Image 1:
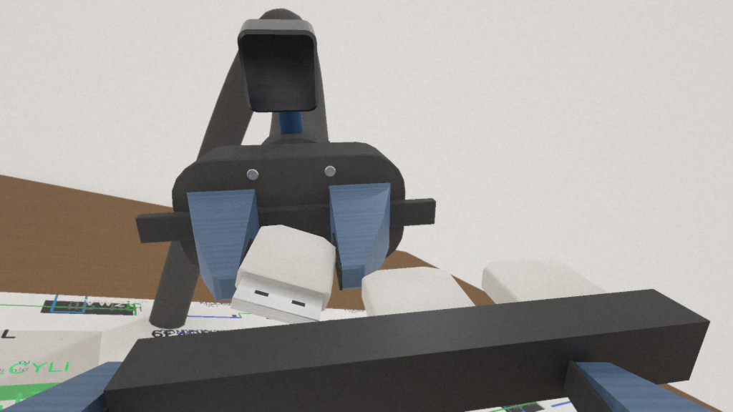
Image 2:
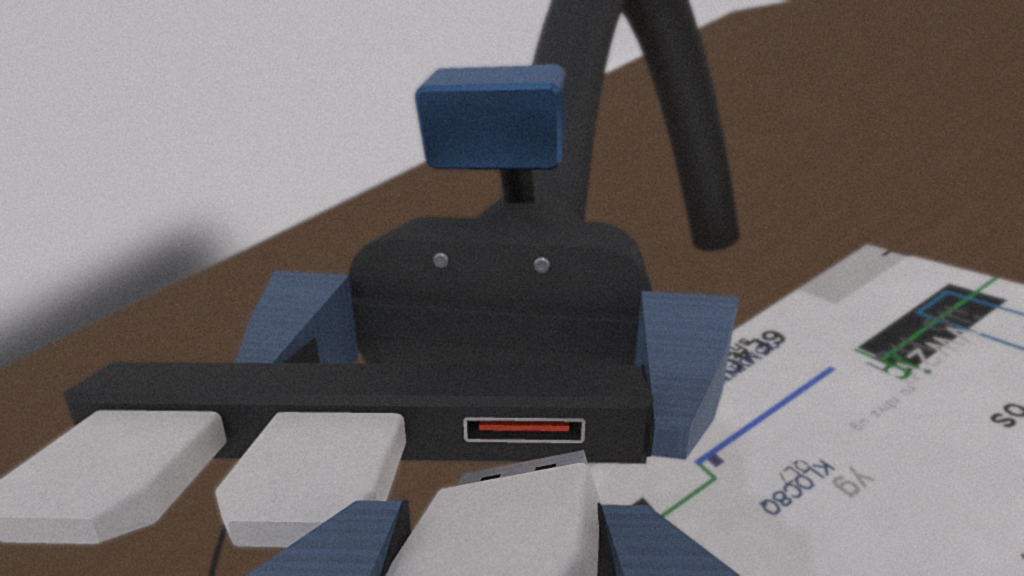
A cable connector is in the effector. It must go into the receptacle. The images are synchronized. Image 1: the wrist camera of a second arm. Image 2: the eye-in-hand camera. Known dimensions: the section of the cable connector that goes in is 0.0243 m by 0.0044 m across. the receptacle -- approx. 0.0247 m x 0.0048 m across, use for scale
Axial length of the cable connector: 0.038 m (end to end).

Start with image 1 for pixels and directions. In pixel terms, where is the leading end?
(274,315)

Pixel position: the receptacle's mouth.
(270,347)

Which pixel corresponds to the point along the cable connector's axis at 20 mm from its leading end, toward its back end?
(290,268)

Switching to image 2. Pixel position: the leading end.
(525,472)

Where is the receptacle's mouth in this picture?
(524,430)

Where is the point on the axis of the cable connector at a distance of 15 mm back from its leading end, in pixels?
(509,517)

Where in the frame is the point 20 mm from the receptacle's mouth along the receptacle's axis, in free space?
(525,497)

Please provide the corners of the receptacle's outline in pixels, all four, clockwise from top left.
(466,420), (582,421), (580,440), (467,438)

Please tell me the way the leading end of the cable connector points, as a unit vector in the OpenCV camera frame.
[0.22, -0.14, 0.97]

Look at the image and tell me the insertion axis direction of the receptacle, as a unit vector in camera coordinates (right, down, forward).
[0.03, -0.34, 0.94]

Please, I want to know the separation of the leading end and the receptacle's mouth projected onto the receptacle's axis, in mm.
13.4

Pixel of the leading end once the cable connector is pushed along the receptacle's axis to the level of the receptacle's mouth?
(524,430)

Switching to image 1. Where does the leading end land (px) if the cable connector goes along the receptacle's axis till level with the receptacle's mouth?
(270,347)

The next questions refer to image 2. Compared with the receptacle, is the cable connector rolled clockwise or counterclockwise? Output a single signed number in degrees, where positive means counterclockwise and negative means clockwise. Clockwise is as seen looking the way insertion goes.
18.5

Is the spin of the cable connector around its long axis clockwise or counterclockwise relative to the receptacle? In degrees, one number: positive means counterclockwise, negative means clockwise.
18.5

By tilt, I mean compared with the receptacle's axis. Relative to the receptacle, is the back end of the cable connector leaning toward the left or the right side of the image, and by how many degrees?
Toward the left side, 10.6 degrees

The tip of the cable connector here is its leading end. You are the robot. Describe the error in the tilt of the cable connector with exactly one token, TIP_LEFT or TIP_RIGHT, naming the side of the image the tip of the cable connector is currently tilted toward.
TIP_RIGHT

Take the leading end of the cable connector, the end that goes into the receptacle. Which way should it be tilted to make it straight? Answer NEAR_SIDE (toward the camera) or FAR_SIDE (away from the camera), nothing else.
NEAR_SIDE

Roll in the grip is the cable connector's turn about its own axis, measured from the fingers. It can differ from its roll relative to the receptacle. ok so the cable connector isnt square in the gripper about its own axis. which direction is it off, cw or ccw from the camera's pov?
ccw

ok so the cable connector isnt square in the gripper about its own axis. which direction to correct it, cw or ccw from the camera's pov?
cw

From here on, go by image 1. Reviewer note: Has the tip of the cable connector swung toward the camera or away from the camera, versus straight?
The tip has swung 13.6° away from the camera.
